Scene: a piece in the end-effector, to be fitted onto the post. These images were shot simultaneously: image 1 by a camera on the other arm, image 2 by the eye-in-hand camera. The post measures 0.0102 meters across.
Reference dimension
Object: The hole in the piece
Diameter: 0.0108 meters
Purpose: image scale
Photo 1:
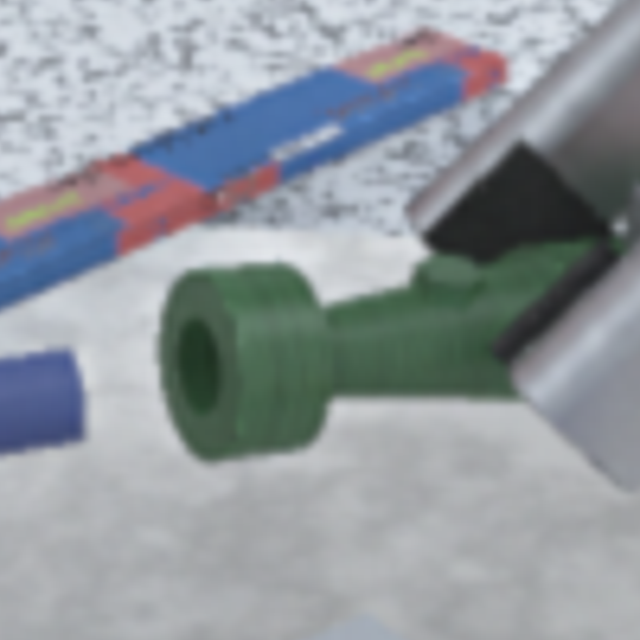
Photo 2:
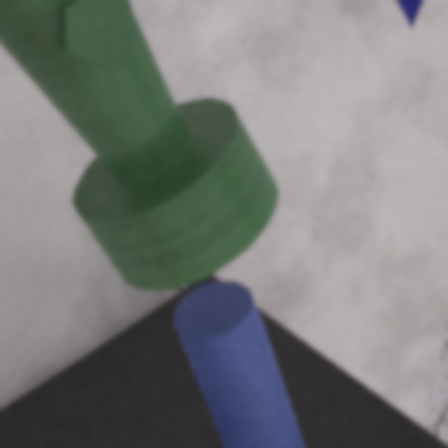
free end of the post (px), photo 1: (74, 395)
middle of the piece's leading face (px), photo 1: (198, 366)
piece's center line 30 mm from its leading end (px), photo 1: (437, 339)
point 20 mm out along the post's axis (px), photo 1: (255, 365)
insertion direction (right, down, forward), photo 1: [-0.92, 0.13, -0.37]
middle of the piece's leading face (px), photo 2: (197, 227)
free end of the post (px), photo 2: (213, 308)
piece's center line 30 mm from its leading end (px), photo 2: (63, 17)
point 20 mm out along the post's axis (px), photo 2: (163, 181)
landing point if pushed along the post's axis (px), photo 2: (228, 309)
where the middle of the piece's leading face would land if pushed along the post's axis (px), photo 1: (77, 385)
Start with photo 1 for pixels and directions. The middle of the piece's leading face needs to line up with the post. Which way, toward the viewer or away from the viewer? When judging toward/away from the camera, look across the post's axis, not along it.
away
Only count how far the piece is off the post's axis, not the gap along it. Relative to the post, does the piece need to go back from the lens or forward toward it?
Back from the lens, 1.9 mm.
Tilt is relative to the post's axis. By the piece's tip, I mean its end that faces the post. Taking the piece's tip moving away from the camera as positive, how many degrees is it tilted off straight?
-10°
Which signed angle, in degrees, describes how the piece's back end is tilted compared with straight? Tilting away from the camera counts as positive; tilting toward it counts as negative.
+10°
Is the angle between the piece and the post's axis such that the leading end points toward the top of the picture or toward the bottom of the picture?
up
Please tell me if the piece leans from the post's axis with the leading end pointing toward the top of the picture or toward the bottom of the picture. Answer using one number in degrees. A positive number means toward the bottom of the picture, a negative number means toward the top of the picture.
-3
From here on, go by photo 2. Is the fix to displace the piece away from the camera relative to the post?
Yes
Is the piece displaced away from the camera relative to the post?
No
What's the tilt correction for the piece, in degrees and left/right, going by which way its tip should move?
10° left
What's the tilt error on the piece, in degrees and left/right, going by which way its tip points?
10° right
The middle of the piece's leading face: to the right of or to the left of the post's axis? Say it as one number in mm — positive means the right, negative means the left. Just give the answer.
1.7
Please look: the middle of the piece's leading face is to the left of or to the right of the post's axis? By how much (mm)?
right, 1.7 mm
